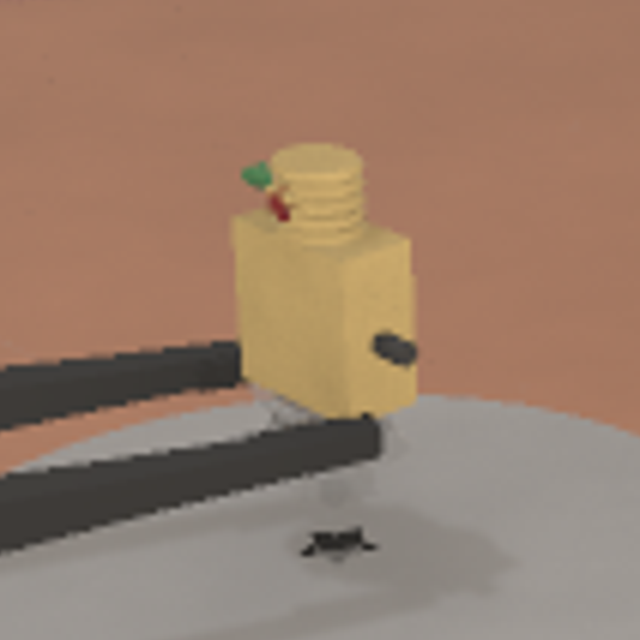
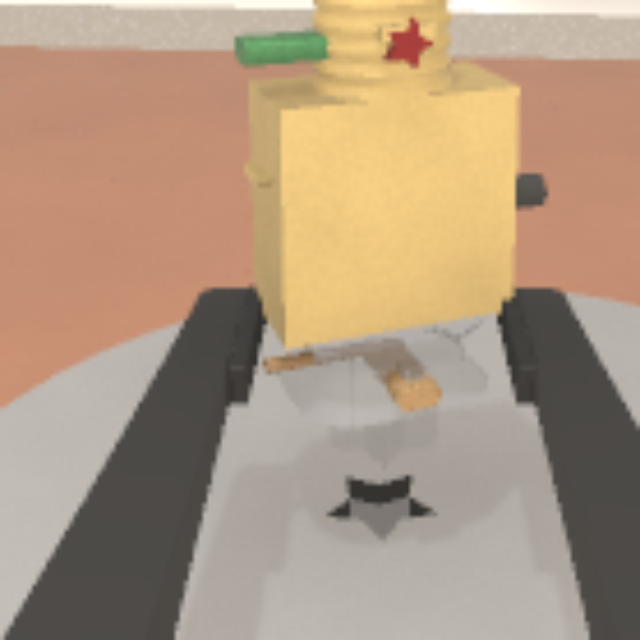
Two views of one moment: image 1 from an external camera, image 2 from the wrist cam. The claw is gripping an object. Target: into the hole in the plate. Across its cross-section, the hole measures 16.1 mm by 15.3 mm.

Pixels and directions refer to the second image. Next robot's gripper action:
It's lined up and straight, so push it straight in.
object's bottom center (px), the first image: (334, 492)
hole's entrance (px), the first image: (337, 545)
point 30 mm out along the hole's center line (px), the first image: (329, 396)
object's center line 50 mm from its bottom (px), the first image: (320, 240)
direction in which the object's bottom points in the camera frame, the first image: [0.03, 0.96, 0.28]
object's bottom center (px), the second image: (382, 438)
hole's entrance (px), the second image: (380, 503)
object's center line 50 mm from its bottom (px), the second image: (382, 101)
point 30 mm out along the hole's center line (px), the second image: (380, 314)
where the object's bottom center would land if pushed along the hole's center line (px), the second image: (382, 503)
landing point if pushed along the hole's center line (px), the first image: (337, 545)
